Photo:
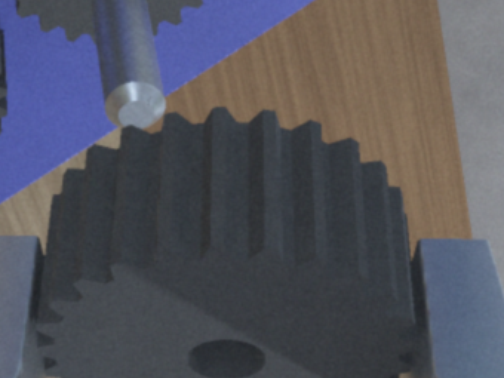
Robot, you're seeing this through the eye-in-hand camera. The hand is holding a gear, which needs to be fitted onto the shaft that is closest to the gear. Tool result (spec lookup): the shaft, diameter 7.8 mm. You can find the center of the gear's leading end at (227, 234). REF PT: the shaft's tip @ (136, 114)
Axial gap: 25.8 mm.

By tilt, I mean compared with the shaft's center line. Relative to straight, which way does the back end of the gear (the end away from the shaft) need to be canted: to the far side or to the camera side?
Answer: Camera side
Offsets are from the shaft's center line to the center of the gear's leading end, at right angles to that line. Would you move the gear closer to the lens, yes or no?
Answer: No
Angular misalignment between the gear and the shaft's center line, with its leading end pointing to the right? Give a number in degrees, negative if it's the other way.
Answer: 9.9
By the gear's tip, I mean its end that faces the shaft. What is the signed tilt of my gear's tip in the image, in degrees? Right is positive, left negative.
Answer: 9.9°
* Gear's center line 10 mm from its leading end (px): (226, 311)
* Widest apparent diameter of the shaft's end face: 36 px
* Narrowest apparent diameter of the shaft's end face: 28 px
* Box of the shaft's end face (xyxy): [118, 100, 154, 128]
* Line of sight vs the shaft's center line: 41.5°
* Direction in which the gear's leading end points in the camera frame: [0.02, -0.88, 0.48]
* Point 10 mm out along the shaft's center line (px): (145, 171)
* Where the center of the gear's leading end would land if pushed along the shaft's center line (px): (194, 77)
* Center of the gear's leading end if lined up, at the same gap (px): (161, 271)
